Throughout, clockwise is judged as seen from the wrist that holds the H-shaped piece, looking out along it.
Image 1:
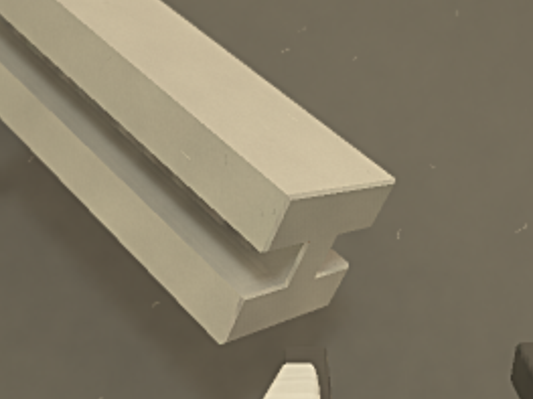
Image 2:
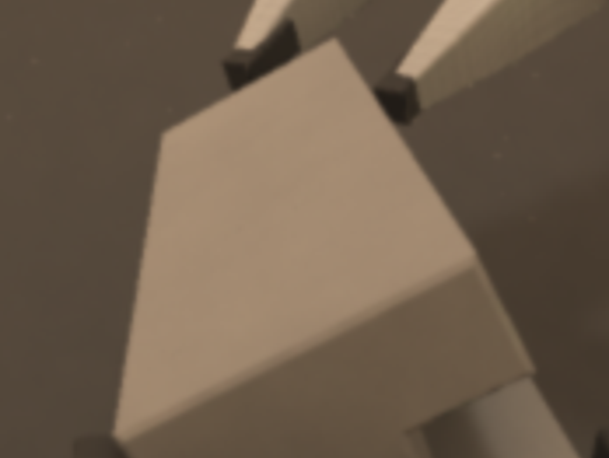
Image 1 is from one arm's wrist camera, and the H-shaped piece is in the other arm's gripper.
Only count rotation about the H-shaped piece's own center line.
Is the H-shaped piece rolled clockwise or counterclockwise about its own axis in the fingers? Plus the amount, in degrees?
Counterclockwise, 30°
